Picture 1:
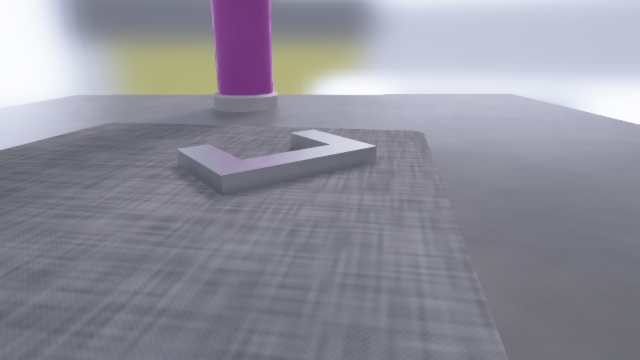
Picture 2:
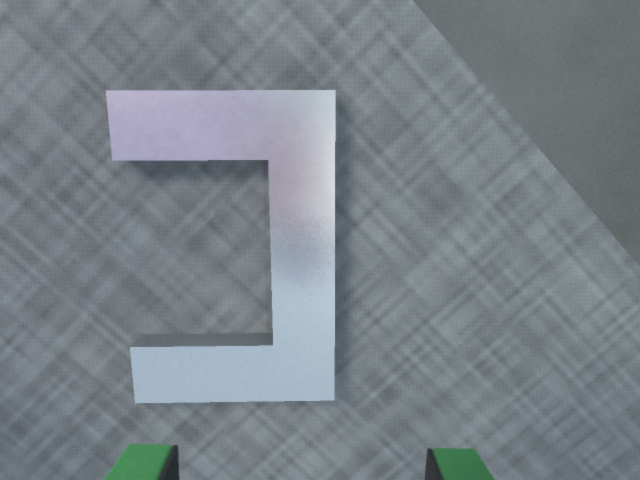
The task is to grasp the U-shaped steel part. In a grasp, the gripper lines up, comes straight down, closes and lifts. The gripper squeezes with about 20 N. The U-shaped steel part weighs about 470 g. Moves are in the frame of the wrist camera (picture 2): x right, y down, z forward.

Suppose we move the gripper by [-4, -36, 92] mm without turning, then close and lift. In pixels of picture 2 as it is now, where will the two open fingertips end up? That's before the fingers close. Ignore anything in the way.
[243, 246] and [359, 249]

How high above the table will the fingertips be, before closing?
14 mm

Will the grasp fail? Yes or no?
Yes

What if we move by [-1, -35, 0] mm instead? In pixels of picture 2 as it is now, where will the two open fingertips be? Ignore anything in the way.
[171, 262] and [417, 267]

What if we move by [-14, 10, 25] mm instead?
[145, 465] and [335, 467]

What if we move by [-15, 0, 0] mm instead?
[90, 471] and [337, 474]

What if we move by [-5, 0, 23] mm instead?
[186, 421] and [378, 424]
